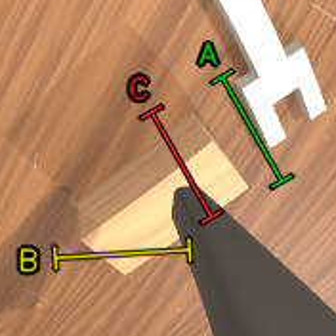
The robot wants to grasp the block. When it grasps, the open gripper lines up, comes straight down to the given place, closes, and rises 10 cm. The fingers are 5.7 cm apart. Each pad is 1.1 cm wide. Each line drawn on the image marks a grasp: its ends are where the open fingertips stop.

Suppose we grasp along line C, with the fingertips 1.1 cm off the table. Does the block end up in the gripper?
Yes.
